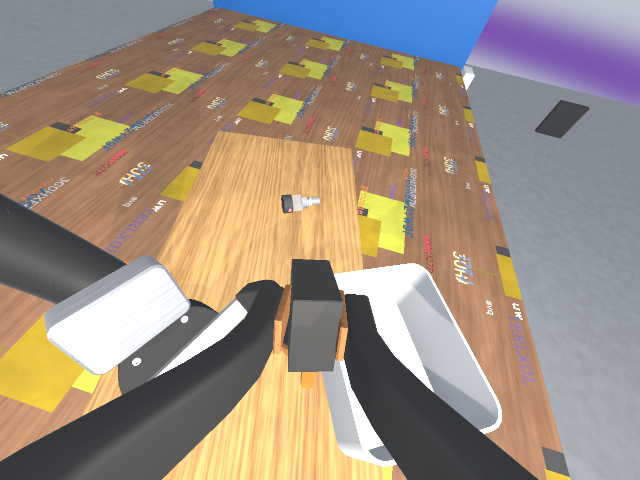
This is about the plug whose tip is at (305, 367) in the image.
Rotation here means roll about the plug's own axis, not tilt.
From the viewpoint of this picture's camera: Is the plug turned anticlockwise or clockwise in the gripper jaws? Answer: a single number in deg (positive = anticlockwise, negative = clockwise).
+8

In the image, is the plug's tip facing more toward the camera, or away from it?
away
